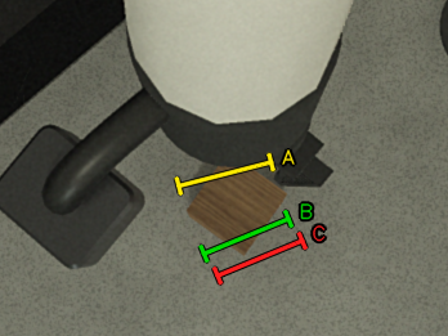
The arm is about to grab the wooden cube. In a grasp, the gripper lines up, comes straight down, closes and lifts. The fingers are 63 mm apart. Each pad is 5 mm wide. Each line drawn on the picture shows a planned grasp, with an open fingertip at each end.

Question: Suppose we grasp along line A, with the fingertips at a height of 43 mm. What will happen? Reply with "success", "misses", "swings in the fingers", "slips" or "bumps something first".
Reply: slips
